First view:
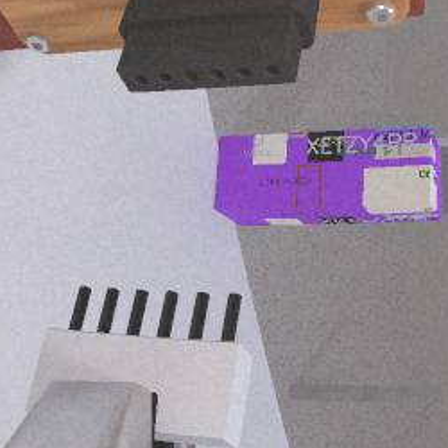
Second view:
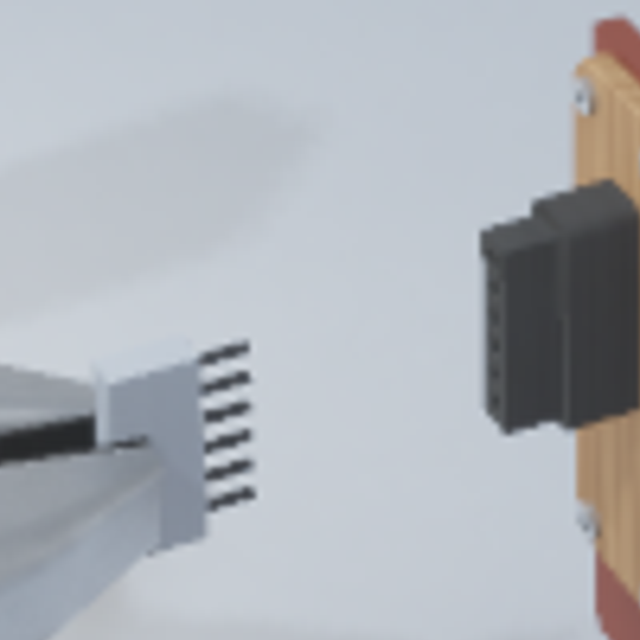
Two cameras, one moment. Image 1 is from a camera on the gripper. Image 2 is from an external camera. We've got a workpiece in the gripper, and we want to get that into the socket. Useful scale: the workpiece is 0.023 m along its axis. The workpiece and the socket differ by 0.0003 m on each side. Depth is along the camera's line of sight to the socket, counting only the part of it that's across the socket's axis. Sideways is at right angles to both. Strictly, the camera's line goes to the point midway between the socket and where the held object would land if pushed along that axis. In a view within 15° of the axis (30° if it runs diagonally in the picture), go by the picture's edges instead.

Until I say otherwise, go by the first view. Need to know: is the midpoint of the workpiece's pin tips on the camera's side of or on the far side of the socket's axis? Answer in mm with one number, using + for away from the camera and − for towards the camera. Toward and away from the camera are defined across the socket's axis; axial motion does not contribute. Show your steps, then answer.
The first view: leading end at (157, 292), socket at (203, 76)
The second view: leading end at (250, 420), socket at (493, 333)
Let g be the gap along the axis, d the offset away from the first view's camera, and s the offset to the right in the first view
s ≈ 0.7 mm
In the first view it looks 34.0 mm out along the axis: 0.8 g + 0.59 d = 34.0
In the second view it looks 2.0 mm across the axis (down is positive): 0.93 d - 0.38 s = 2.0
Solving: g = 40.7 mm, d = 2.4 mm
Answer: 2.4

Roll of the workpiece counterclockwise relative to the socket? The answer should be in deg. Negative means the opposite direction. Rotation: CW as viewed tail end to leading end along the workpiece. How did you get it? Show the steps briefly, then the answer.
Across its leading end, its midline runs from (81, 288) to (239, 295)
Matched to the socket, that would run from (82, 288) to (239, 295)
So it's rolled about 1° clockwise
Answer: -1

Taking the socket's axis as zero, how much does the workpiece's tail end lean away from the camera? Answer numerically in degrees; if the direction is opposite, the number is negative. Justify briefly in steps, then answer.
If it were straight, the workpiece would be seen about 69° from end-on
It's seen about 69° from end-on
Its tail end leans 69 - 69 = 0°
Answer: 0
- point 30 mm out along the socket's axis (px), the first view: (167, 225)
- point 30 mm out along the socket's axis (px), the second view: (309, 387)
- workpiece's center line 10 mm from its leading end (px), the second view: (186, 438)
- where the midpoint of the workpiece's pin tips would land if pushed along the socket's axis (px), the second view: (501, 345)
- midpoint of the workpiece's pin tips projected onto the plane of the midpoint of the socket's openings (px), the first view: (205, 84)
